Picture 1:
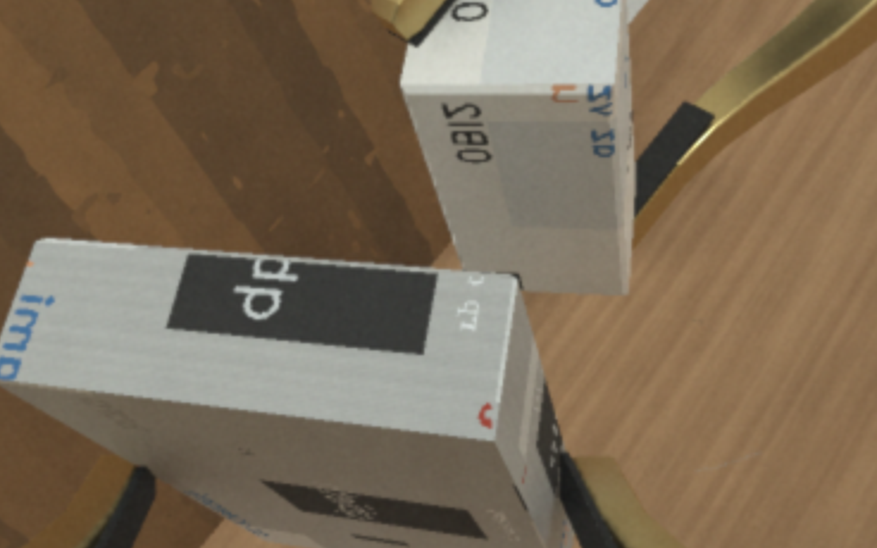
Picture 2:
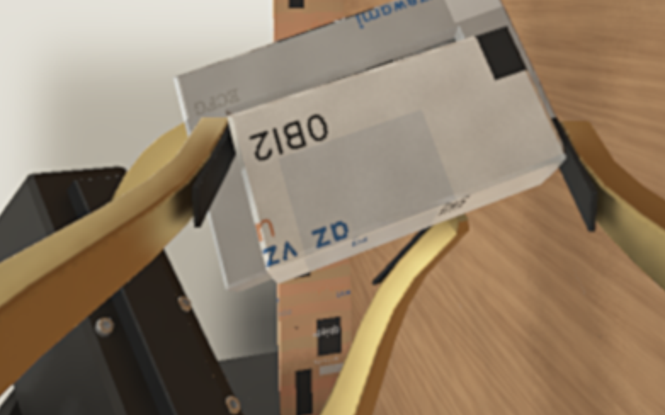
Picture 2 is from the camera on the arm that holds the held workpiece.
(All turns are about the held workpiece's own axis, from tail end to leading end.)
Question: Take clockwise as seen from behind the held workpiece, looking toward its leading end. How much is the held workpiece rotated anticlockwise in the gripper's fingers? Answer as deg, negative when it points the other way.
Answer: 21
